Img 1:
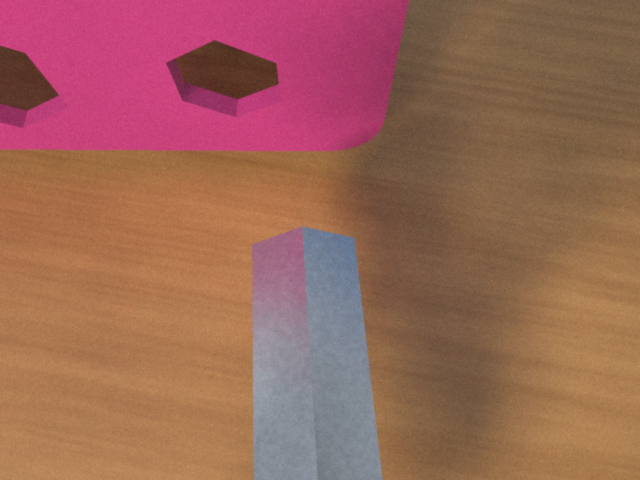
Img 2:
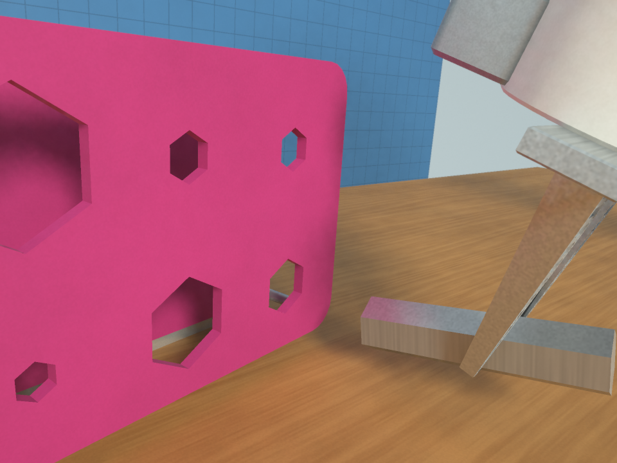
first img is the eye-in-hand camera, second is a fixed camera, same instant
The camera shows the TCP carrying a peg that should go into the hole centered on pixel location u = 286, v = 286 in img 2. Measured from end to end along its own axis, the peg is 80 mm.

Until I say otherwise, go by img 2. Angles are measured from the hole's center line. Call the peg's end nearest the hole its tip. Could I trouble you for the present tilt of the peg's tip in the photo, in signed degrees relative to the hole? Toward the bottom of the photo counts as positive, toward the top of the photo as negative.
+10°

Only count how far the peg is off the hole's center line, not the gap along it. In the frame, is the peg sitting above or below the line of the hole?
Below

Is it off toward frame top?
No

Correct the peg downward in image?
No

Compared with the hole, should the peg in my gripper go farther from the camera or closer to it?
It should go closer to the camera.
